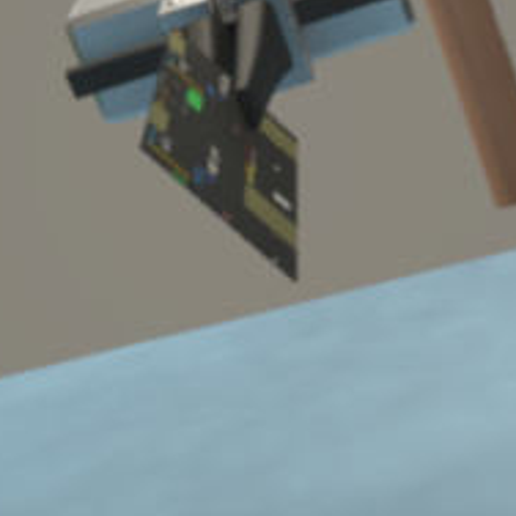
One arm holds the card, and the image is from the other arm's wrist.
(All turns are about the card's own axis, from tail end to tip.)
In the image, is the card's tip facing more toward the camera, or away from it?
Toward

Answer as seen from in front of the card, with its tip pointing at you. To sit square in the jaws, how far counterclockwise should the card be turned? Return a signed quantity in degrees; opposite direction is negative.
-26
